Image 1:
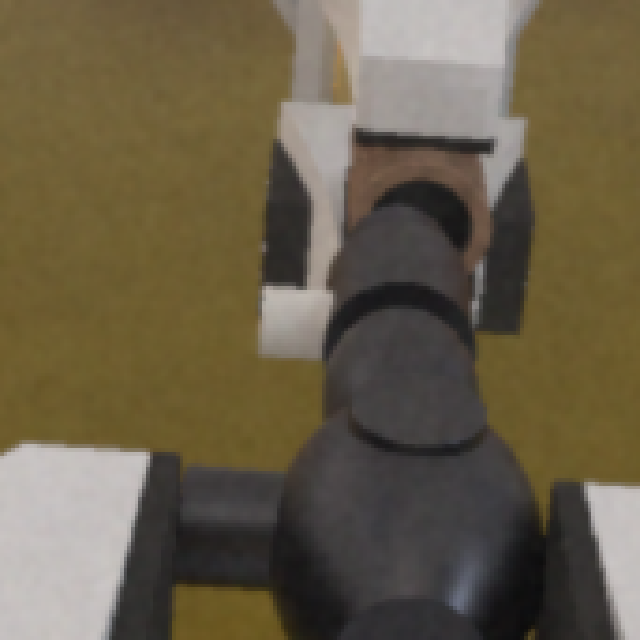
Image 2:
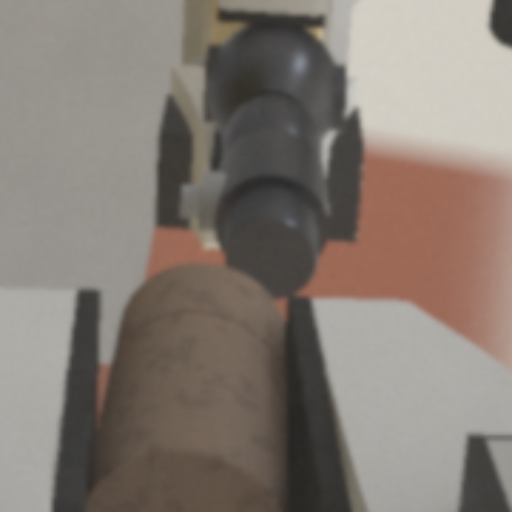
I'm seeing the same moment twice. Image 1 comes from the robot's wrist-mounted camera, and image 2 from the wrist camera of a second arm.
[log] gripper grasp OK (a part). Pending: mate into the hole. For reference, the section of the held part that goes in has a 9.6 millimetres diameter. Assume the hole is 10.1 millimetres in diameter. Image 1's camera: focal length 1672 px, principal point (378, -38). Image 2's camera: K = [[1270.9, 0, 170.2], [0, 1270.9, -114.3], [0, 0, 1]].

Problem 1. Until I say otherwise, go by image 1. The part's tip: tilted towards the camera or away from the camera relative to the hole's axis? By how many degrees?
0°
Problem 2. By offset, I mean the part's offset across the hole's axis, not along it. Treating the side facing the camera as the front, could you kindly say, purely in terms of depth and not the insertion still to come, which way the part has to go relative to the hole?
Toward the back
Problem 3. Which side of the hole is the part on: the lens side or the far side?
the lens side
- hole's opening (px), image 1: (419, 229)
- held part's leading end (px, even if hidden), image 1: (396, 253)
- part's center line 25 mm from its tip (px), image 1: (401, 399)
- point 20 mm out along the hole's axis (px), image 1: (425, 323)
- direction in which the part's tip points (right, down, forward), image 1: [0.00, -0.27, 0.96]
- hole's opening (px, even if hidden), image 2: (203, 335)
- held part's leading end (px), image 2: (270, 260)
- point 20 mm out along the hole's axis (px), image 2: (214, 220)
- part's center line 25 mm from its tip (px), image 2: (272, 150)
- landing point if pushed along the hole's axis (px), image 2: (269, 373)
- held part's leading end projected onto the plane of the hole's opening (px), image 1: (393, 172)
